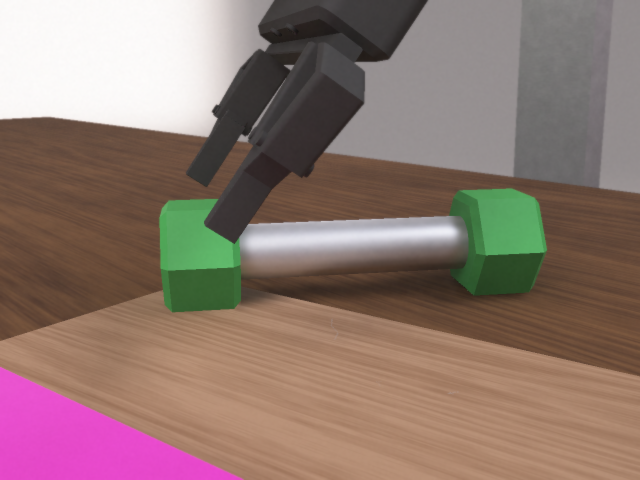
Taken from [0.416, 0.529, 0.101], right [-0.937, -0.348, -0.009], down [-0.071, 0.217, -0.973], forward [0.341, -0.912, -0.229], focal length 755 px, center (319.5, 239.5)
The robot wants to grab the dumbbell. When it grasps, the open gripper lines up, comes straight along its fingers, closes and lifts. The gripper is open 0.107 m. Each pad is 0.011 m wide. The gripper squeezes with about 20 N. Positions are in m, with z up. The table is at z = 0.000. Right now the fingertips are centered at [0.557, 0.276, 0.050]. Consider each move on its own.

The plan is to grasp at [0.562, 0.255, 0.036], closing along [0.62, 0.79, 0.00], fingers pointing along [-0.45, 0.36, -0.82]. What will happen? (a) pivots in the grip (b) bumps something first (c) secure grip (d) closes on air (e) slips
e

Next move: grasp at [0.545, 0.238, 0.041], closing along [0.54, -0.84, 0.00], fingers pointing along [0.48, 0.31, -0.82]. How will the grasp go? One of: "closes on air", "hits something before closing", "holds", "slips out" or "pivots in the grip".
closes on air

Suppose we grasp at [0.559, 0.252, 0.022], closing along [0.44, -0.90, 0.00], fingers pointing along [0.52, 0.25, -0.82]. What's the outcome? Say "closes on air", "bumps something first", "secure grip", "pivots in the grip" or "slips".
slips

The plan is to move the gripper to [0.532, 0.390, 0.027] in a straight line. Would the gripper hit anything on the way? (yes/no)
yes

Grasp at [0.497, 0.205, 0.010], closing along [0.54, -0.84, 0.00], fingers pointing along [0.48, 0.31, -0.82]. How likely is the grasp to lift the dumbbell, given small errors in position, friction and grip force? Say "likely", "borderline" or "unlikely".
likely

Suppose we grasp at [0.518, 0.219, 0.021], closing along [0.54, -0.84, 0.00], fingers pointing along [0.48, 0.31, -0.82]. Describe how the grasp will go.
It's held firmly, and lifts cleanly.
